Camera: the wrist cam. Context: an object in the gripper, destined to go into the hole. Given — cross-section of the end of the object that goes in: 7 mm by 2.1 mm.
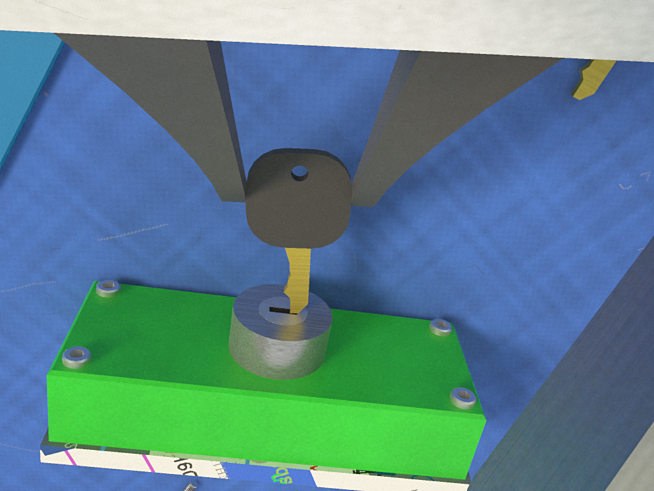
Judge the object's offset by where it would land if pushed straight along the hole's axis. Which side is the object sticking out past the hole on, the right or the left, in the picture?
right
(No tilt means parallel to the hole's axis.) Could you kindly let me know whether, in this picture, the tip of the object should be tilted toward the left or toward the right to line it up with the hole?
The tip should be tilted toward the left.
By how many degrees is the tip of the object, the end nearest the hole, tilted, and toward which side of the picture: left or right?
6° to the right
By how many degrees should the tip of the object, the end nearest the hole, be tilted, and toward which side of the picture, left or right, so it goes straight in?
6° to the left
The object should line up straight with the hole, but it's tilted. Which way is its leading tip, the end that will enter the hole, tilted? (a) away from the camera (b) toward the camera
a
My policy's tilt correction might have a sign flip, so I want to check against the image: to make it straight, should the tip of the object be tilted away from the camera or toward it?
The tip should be tilted toward the camera.
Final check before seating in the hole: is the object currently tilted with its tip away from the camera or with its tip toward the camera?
It is tilted with its tip 2° away from the camera.
